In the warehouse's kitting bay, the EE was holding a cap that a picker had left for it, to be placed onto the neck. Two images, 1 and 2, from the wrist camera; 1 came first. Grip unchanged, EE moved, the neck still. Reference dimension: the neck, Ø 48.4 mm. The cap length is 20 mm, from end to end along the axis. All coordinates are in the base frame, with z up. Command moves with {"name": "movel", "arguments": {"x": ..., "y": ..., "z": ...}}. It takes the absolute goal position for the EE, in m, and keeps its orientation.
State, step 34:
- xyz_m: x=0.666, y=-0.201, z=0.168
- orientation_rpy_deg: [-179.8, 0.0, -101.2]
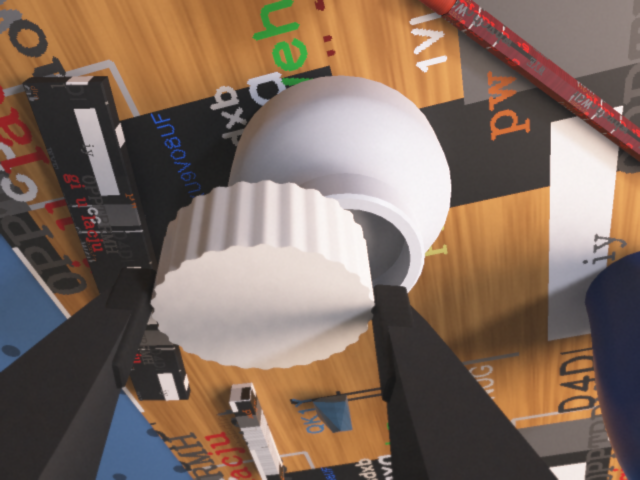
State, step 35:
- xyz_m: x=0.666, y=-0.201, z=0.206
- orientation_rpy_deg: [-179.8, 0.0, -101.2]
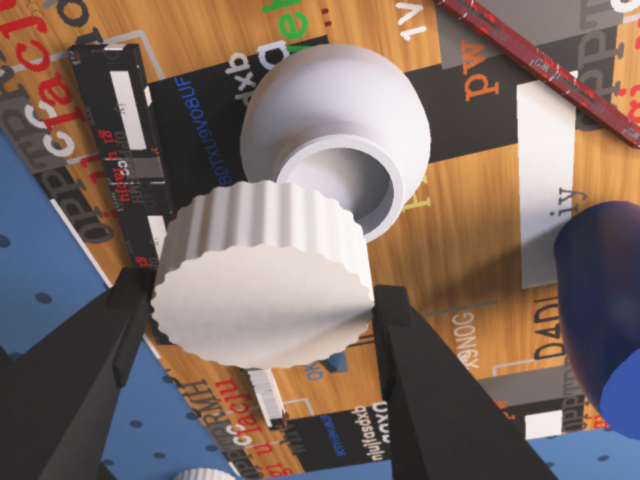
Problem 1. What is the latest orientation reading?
[-179.8, 0.0, -101.2]
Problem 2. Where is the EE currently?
x=0.666, y=-0.201, z=0.206
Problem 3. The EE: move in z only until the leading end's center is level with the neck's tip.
{"name": "movel", "arguments": {"x": 0.666, "y": -0.201, "z": 0.159}}
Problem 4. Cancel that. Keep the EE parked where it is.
{"name": "movel", "arguments": {"x": 0.666, "y": -0.201, "z": 0.206}}
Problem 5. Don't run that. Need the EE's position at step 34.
x=0.666, y=-0.201, z=0.168
